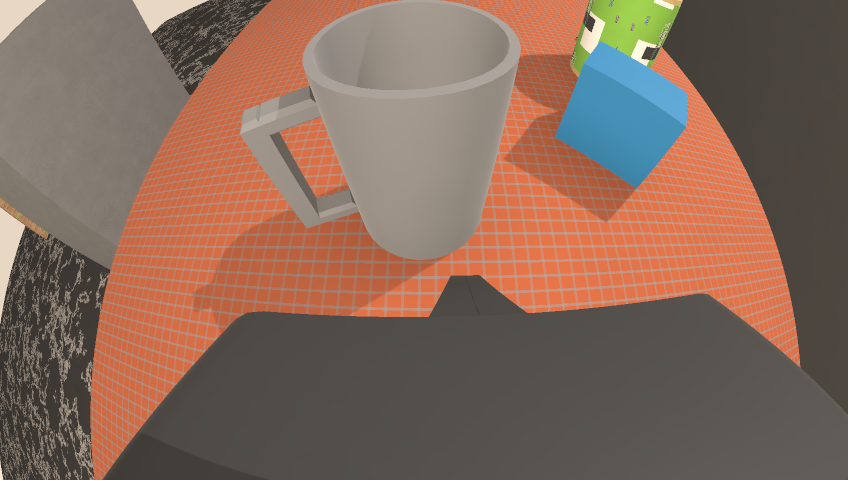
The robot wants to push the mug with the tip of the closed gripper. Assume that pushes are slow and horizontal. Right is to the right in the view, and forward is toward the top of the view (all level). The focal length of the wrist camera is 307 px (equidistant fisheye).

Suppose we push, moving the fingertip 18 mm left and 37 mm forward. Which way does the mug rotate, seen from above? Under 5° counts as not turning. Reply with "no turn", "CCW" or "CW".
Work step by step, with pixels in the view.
The push goes from (464, 280) to (422, 205).
In the view, it goes mostly up.
The center of mass is at (403, 153). Projected to the push's height, it's at (407, 180).
The push's line passes through the center of mass.
Pushing up, through the center of mass, slides it with almost no turn.
Answer: no turn

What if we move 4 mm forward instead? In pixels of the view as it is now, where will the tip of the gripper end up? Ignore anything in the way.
(464, 271)

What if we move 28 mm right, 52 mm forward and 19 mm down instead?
(506, 200)
